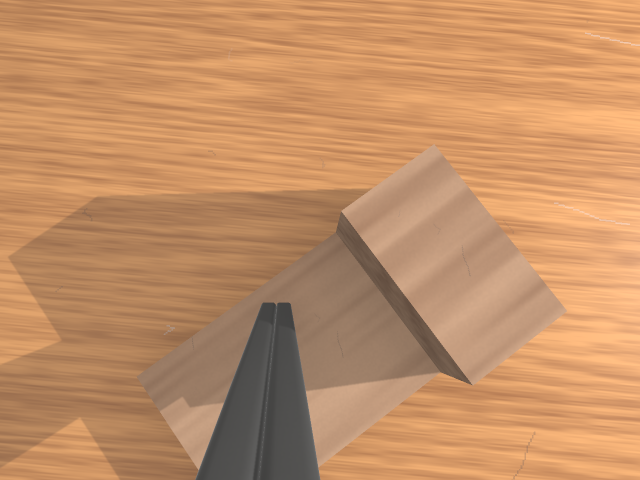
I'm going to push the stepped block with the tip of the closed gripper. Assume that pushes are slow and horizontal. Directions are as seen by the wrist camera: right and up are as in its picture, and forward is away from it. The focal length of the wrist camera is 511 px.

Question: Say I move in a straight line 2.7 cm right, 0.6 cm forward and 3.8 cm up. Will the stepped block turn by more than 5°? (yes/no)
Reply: yes

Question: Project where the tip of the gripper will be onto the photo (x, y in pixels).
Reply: (371, 179)

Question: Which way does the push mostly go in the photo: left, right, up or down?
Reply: up

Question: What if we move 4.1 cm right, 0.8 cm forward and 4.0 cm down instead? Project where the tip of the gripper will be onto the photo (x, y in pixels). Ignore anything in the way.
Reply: (421, 447)

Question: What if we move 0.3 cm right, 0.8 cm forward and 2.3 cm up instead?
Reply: (290, 231)

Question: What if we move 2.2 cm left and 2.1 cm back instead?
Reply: (176, 328)

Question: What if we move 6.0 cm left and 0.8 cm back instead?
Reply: (43, 319)

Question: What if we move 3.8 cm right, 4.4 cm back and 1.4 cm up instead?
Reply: (458, 275)

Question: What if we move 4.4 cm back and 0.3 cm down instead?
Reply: (257, 367)
